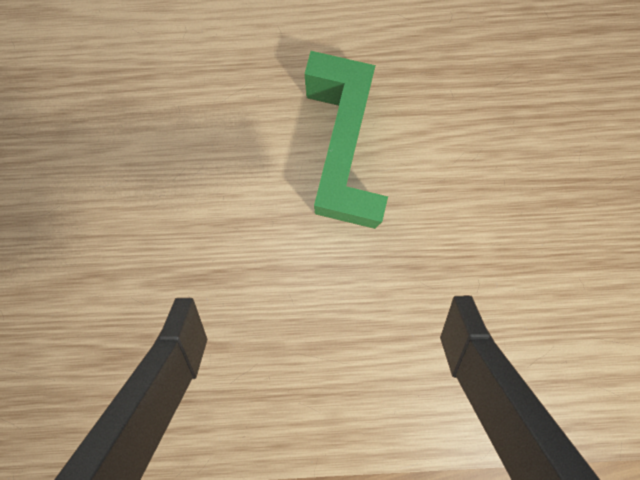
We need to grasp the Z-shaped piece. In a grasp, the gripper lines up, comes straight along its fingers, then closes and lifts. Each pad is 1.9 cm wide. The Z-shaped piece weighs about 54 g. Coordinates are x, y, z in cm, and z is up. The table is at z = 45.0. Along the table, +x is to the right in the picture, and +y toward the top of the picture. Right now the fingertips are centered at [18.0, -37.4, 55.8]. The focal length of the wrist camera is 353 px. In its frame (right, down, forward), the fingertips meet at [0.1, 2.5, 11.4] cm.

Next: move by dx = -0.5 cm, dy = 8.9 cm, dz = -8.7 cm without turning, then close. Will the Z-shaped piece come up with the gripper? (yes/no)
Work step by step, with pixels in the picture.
Open fingertips: [248, 150] and [381, 149]
Their height above the table: 2.1 cm
Way in: clear.
The fingers overlap it by 2.0 cm from their tips.
Width at the pads: 2.0 cm
Once gripped, the pads press on it head-on.
Weight: about 54 g
Center of mass: [344, 143]
The pads can hold that.
Answer: yes

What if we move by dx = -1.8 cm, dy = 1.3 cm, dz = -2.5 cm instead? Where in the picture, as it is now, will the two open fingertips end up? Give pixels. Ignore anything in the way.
[178, 278] and [376, 276]

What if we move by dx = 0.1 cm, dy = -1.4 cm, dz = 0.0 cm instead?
[204, 362] and [451, 360]
